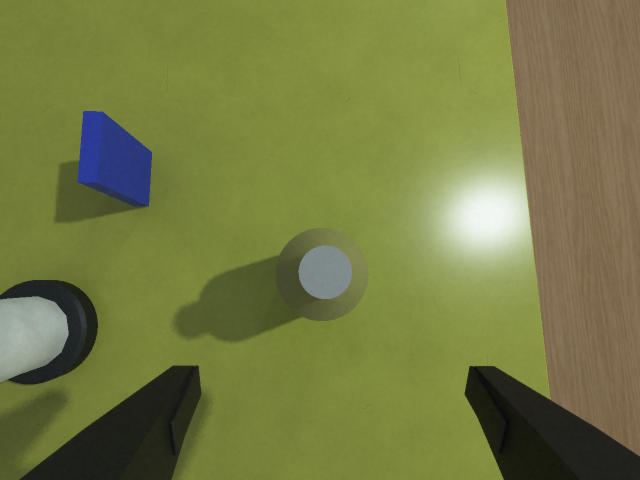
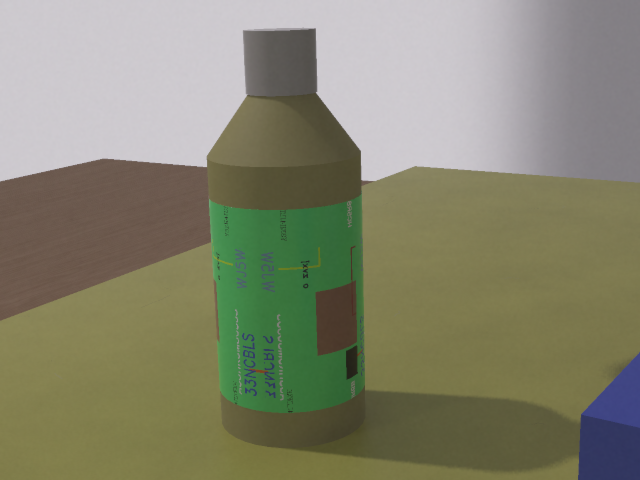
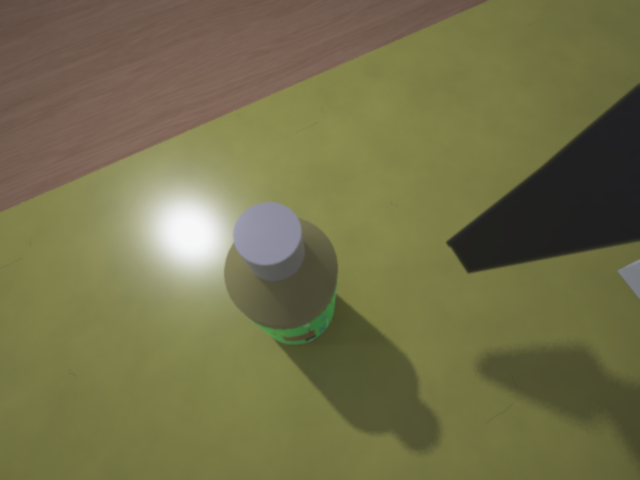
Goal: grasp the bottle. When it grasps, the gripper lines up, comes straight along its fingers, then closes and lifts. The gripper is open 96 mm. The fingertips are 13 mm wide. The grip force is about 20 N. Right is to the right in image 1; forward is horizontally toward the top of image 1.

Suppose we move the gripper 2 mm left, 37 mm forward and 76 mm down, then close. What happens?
It's held firmly, and lifts cleanly.
